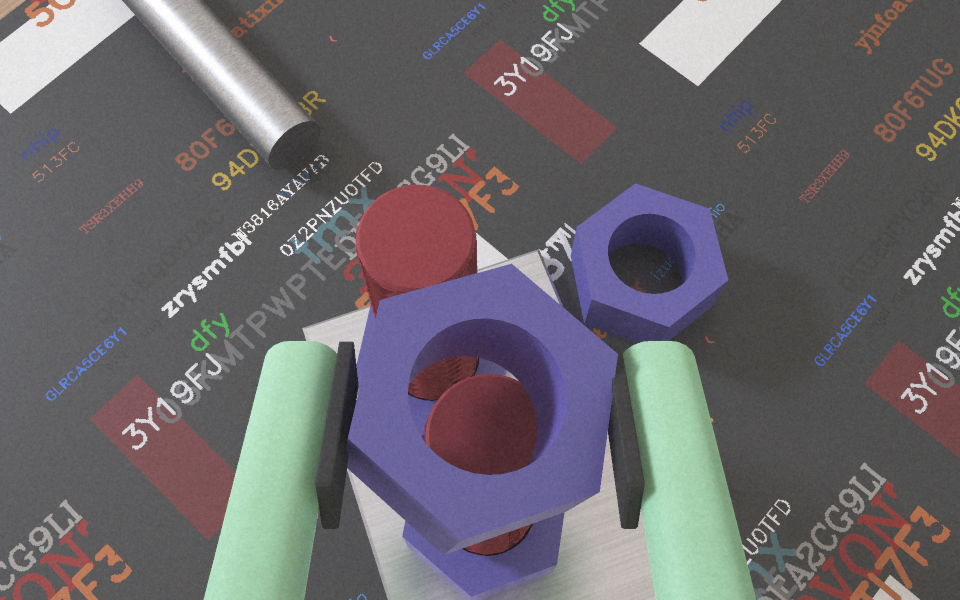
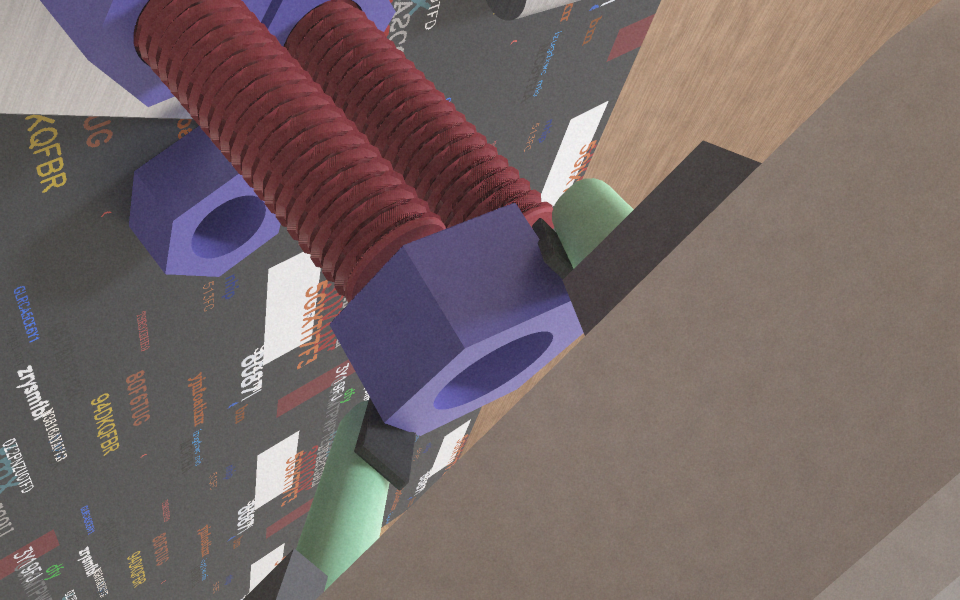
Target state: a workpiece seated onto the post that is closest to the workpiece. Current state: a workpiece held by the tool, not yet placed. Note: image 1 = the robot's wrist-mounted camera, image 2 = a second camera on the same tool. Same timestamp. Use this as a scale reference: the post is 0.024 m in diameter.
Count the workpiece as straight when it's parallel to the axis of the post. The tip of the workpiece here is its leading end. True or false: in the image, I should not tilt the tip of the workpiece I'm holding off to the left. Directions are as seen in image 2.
False
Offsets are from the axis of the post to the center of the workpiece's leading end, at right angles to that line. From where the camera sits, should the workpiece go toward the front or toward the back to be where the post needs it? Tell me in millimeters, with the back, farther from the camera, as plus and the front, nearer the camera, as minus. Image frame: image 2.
+0.8 mm
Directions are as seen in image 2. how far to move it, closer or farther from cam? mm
farther, 0.8 mm
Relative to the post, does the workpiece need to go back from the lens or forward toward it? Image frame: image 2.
Back from the lens, 0.8 mm.
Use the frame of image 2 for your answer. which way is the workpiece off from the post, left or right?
right
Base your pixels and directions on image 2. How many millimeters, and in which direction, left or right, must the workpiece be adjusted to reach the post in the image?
3.8 mm, left
